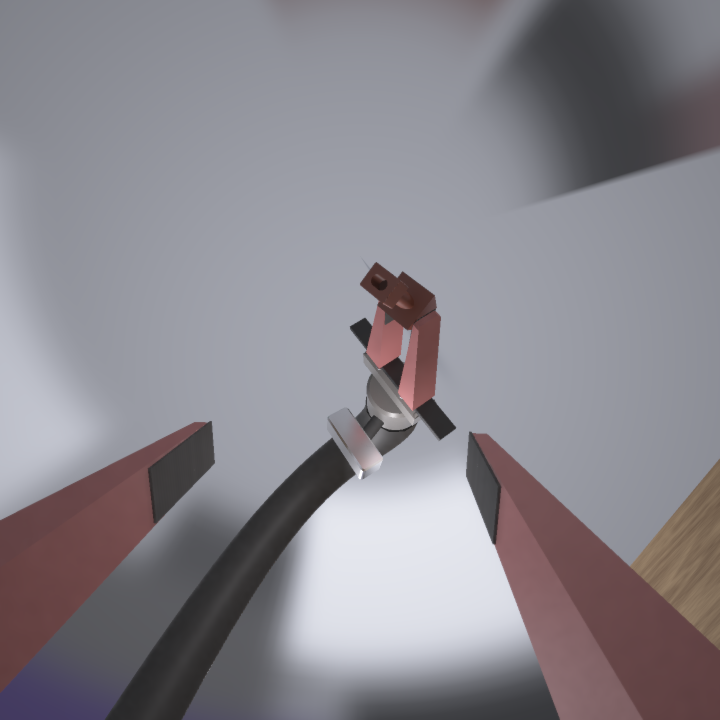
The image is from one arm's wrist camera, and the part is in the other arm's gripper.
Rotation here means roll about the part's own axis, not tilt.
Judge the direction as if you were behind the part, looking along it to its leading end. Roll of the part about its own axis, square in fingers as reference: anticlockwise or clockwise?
clockwise
